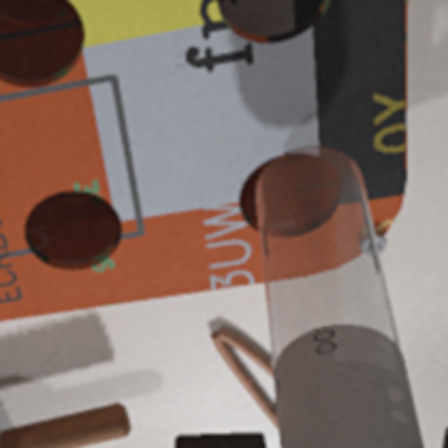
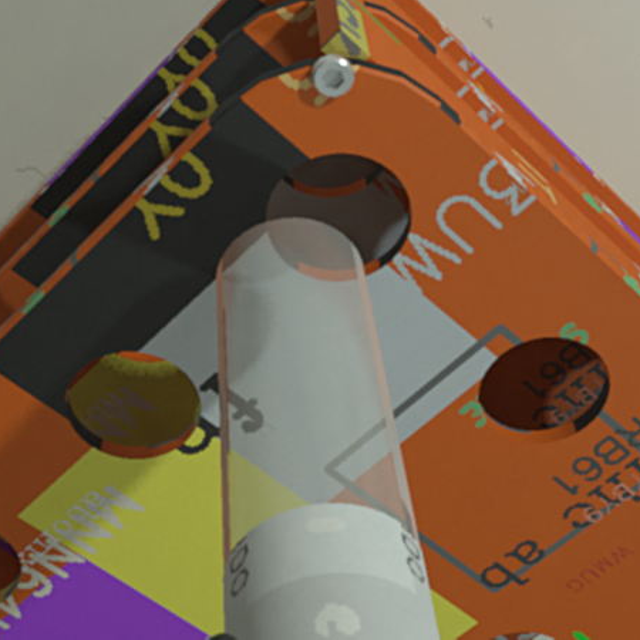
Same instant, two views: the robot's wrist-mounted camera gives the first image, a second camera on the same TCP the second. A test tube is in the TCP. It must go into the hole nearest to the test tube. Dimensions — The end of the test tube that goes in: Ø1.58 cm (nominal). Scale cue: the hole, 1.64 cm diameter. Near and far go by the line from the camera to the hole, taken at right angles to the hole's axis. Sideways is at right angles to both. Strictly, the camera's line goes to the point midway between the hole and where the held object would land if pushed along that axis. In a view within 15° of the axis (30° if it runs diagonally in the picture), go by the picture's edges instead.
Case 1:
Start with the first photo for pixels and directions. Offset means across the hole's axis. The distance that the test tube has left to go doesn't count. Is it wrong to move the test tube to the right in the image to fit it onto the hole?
Yes
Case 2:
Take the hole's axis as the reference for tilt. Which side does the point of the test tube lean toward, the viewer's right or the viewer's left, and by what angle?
The viewer's right, 4°
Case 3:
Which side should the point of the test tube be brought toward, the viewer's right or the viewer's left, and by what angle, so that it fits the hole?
The viewer's left, 4°
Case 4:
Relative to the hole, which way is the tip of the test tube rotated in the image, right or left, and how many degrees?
Right, 4 degrees
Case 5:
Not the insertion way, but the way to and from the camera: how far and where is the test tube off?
5.7 mm too close to the camera
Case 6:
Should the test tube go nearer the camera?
No
